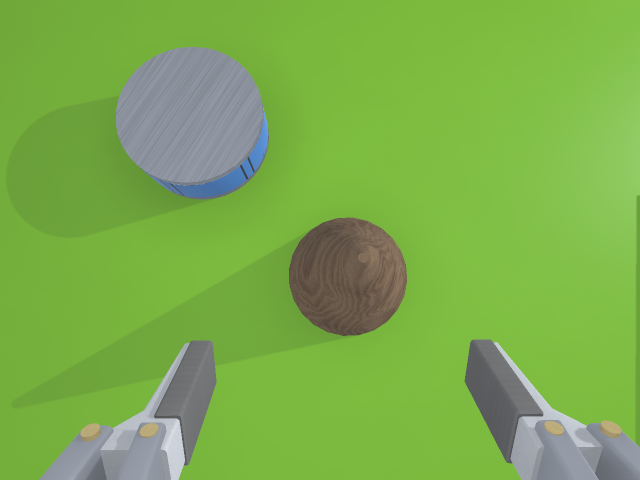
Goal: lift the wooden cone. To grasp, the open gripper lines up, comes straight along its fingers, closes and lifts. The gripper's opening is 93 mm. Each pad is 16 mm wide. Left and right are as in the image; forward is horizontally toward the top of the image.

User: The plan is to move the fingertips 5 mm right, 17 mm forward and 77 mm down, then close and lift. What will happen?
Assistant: It slips out as the fingers close.

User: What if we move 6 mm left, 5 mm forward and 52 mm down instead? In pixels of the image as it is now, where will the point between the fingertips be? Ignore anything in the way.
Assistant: (322, 339)

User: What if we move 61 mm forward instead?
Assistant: (340, 200)

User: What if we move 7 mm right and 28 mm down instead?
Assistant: (353, 354)

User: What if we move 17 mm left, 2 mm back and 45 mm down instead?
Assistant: (300, 355)

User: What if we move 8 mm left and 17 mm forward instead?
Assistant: (319, 314)

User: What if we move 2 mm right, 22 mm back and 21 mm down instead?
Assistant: (343, 411)

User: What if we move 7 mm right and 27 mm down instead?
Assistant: (353, 354)
